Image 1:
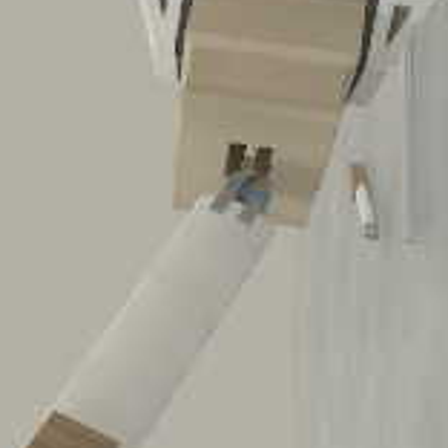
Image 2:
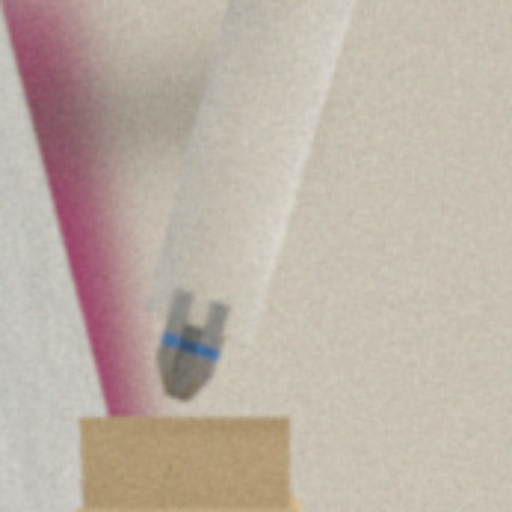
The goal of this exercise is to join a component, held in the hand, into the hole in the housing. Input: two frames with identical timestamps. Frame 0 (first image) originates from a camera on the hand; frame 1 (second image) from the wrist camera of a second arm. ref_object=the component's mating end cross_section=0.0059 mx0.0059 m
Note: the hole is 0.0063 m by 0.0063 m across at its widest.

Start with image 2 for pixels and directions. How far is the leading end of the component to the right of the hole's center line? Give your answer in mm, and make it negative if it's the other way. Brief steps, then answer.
Tip at (177, 399), hole at (194, 418)
Gap along the axis ≈ 2.0 mm
Pushed straight in, it lands at (177, 418)
Its miss has a component of 17.0 px to the left
Scale that way ≈ 9.23 px/mm
Offset = 17.0 / 9.23 = 1.8 mm
So: -1.8

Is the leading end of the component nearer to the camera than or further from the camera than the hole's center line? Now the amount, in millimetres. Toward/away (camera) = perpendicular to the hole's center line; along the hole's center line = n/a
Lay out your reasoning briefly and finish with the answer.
Image 2: tip at (177, 399), hole at (194, 418)
Image 1: tip at (260, 181), hole at (249, 165)
Let g be the gap along the axis, d the offset away from image 2's camera, and s the offset to the right in image 2
s ≈ -1.8 mm
In image 2 it looks 2.0 mm out along the axis: 1.0 g - 0.01 d = 2.0
In image 1 it looks 1.9 mm out along the axis: 0.67 g + 0.74 d + 0.07 s = 1.9
Solving: g = 2.0 mm, d = 0.9 mm
So: Further, 0.9 mm

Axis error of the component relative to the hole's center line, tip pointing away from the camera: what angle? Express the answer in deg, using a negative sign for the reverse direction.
+4
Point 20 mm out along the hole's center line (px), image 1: (229, 274)
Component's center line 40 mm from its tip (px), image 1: (123, 385)
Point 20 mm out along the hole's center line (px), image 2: (190, 220)
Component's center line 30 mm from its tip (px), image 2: (260, 108)
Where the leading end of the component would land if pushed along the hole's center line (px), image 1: (261, 171)
